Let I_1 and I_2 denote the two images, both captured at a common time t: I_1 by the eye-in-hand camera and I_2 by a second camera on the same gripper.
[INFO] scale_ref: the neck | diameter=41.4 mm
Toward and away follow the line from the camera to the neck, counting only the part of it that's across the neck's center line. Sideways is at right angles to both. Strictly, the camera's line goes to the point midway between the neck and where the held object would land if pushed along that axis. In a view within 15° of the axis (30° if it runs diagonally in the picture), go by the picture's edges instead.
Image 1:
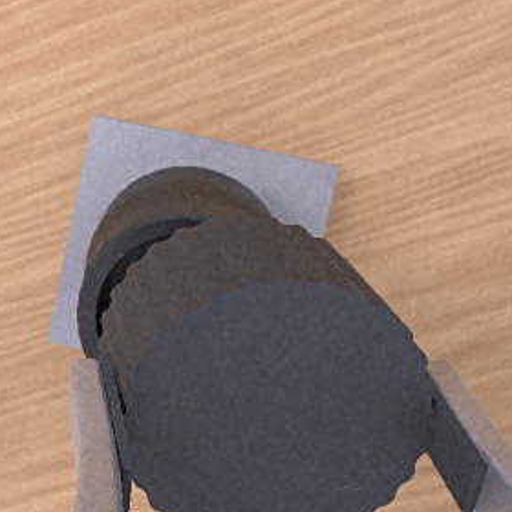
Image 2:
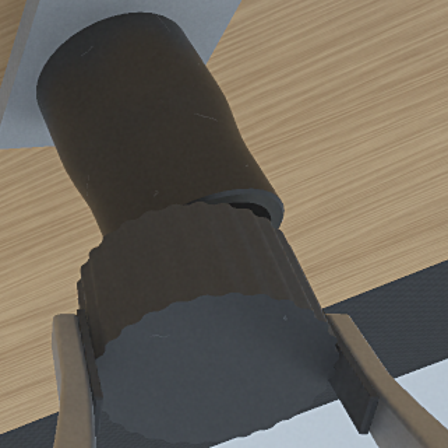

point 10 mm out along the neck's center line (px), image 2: [222, 283]
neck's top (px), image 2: [202, 246]
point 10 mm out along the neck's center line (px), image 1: [184, 338]
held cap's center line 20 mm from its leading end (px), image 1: [268, 405]
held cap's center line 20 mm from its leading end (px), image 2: [207, 356]

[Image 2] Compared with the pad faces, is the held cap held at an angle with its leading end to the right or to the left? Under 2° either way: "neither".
neither

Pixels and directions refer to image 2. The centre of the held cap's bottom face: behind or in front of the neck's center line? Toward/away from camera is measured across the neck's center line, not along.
in front

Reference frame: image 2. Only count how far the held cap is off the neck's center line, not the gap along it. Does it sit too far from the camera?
No.

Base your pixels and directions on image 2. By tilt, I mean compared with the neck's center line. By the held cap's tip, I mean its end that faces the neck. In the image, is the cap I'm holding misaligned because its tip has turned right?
Yes
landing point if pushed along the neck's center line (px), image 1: [231, 327]
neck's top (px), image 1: [185, 322]
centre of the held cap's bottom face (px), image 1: [233, 340]
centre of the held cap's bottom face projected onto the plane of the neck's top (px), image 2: [169, 252]
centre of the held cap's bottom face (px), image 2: [183, 282]

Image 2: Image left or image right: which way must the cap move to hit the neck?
Image right

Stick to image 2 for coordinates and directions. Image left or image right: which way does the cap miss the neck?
Image left

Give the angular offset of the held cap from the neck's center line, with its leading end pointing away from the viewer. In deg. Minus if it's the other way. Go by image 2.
18

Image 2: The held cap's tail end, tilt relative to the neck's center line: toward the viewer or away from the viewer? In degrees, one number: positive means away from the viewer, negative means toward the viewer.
-18
